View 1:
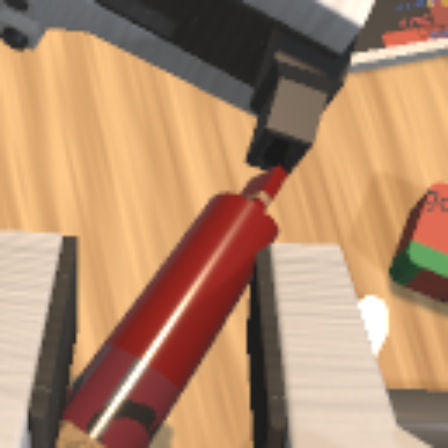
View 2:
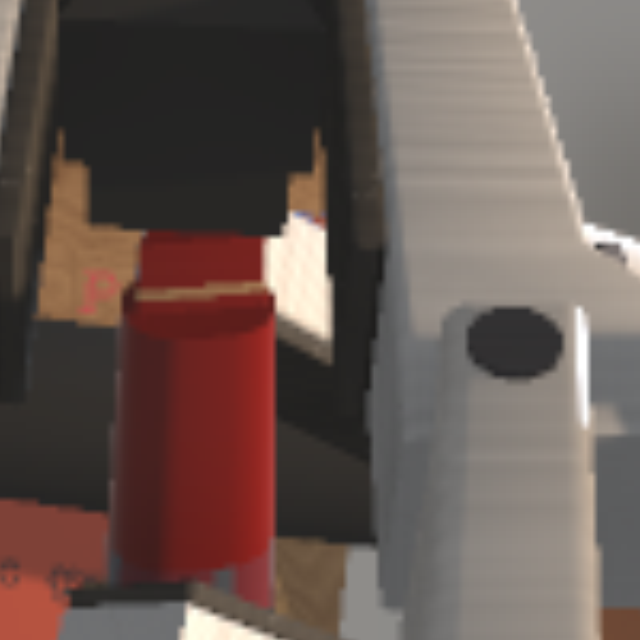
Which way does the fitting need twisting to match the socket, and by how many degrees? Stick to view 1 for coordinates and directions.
Counterclockwise, 12°

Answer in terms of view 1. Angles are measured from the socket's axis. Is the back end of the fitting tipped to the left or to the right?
left

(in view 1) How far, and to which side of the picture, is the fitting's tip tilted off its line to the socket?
16° to the right

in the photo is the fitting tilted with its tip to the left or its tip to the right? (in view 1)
right

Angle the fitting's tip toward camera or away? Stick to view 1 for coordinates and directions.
toward

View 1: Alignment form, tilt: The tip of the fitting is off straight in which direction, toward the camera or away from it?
The tip is off straight by 3° away from the camera.

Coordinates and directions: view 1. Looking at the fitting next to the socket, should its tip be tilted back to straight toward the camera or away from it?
Its tip should be tilted back toward the camera.

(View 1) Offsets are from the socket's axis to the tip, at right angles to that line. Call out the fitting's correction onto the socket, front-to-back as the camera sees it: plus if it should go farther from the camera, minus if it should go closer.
+0.9 mm

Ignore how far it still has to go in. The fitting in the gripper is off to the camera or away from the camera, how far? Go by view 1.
To the camera, 0.9 mm.

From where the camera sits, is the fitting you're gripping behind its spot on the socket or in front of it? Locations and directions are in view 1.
In front
